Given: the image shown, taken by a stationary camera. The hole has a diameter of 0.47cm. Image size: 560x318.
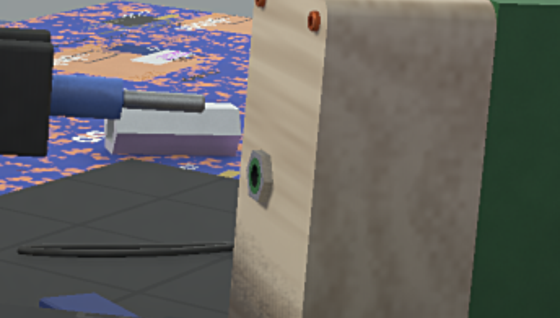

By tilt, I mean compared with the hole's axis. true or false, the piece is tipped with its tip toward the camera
true
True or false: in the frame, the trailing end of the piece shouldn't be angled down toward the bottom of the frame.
False
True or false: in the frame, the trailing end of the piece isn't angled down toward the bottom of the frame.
True
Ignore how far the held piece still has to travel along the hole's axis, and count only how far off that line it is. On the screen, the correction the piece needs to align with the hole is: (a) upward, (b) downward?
(b) downward
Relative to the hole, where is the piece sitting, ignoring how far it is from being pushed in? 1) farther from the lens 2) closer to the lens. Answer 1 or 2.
1
